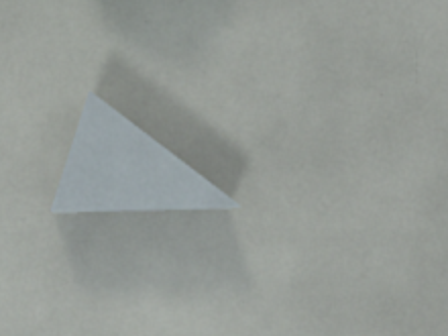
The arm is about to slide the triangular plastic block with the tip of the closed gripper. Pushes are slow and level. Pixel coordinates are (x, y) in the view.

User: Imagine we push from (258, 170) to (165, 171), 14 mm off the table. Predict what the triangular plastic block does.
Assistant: It slides, and turns clockwise by about 35° (seen from above).
